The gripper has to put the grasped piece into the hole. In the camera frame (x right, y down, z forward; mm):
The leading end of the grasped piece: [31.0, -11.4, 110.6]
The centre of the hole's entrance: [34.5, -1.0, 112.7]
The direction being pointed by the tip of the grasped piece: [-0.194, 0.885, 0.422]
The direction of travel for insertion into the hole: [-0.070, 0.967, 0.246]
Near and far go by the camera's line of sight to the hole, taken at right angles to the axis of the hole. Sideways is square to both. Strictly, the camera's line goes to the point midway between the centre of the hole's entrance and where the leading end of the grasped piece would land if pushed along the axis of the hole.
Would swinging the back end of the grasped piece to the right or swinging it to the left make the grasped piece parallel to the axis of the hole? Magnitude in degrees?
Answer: 10 deg left
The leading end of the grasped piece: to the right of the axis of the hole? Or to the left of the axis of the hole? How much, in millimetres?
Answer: 4 mm left
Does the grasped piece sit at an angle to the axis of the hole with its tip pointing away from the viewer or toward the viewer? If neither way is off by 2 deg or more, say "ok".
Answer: Away
